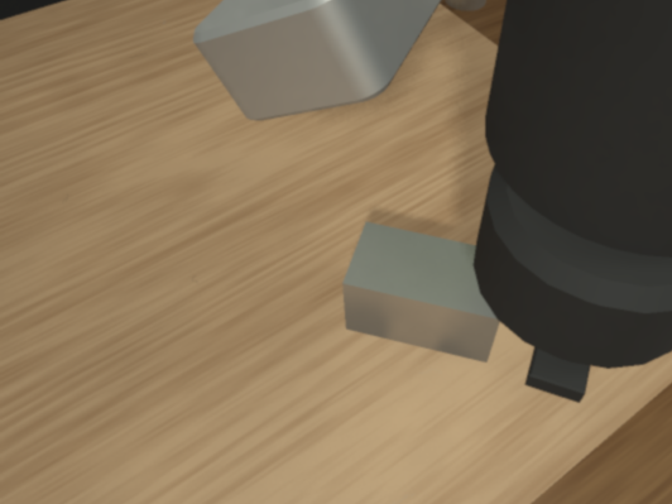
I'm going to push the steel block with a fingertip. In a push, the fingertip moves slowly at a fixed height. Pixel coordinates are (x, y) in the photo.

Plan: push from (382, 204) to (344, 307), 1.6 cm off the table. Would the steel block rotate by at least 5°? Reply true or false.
true
